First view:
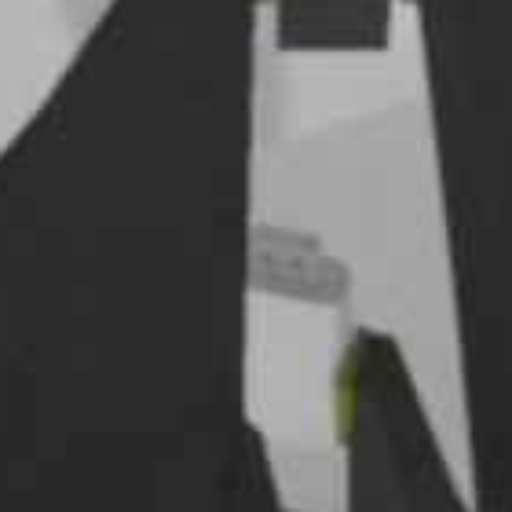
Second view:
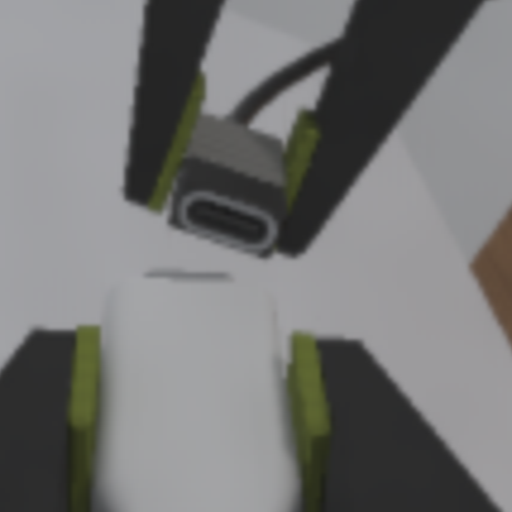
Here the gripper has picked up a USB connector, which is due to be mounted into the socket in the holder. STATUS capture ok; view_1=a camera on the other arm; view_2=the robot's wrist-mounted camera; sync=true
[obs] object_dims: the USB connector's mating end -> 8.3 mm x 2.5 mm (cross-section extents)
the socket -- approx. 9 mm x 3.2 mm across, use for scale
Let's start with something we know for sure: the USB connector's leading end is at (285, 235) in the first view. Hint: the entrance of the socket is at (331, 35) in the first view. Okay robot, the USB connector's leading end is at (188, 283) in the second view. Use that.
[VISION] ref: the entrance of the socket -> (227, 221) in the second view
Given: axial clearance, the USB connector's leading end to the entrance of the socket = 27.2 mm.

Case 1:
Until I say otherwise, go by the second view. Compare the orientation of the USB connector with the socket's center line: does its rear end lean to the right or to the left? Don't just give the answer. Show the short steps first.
Tip at (188, 283)
30 mm back along its center line: (194, 463)
If it were straight, that would be at (174, 457)
The difference has a component of 20.5 px to the right
At about 13.99 px/mm, that's 20.5 / 13.99 = 1.5 mm
Its rear end leans asin(1.5 / 30) = 3° that way, so its tip points to the left
Answer: right
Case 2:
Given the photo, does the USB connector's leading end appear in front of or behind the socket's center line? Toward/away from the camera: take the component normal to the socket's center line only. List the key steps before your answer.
The second view: tip at (188, 283), socket at (227, 221)
The first view: tip at (285, 235), socket at (331, 35)
Let g be the gap along the axis, d the offset away from the second view's camera, and s the offset to the right in the second view
s ≈ -3.5 mm
In the second view it looks 5.5 mm out along the axis: 0.38 g + 0.92 d + 0.02 s = 5.5
In the first view it looks 23.3 mm out along the axis: 0.76 g - 0.63 d + 0.16 s = 23.3
Solving: g = 27.1 mm, d = -5.1 mm
Answer: in front
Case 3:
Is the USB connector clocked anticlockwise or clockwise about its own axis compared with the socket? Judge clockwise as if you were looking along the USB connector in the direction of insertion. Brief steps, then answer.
Across its tip, its midline runs from (141, 281) to (234, 284)
Matched to the socket, that would run from (143, 269) to (231, 297)
So it's rolled about 17° anticlockwise
Answer: anticlockwise
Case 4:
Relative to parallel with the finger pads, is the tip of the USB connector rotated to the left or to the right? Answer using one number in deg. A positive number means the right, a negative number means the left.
0
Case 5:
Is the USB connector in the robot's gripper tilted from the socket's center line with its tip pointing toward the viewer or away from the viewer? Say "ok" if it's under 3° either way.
ok
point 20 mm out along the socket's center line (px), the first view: (327, 168)
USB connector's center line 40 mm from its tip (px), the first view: (299, 417)
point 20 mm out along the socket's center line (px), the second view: (225, 303)
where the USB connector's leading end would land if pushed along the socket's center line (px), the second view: (196, 174)
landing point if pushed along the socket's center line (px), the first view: (284, 60)
